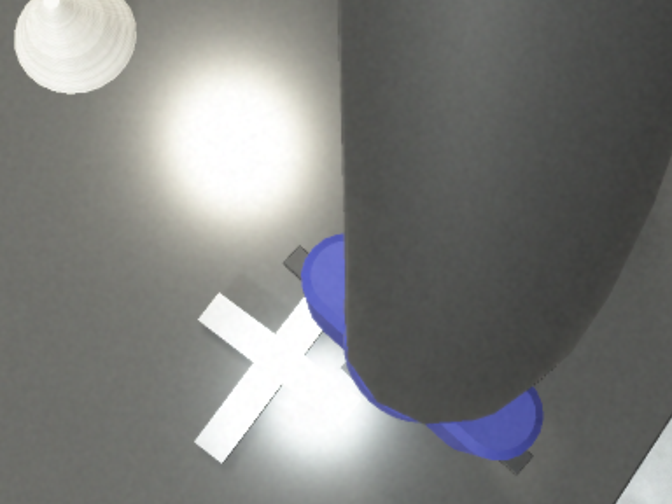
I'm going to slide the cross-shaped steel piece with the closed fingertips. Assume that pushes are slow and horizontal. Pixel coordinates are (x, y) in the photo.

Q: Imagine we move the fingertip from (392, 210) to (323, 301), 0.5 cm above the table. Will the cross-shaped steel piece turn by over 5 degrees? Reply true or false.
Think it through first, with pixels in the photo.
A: In the photo, it goes mostly down.
The center of mass is at (279, 359).
The push's line passes through the center of mass.
Pushing down, through the center of mass, slides it with almost no turn.
Answer: false
